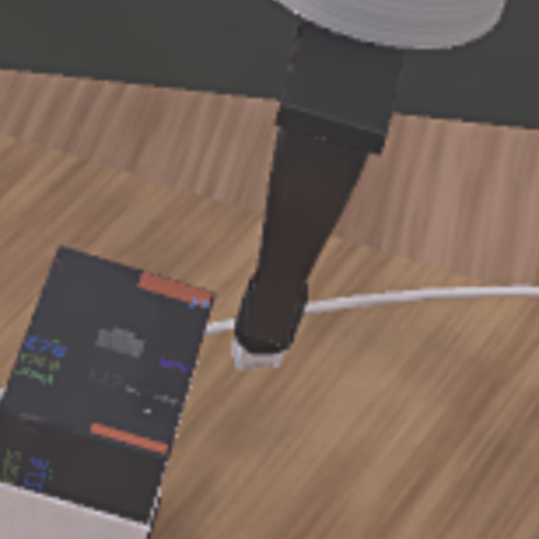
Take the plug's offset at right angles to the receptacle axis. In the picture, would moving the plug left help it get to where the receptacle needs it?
Yes
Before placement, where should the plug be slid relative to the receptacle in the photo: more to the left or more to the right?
It should be slid more to the left.
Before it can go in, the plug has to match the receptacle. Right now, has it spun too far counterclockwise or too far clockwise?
counterclockwise
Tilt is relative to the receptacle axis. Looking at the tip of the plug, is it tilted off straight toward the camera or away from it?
Away
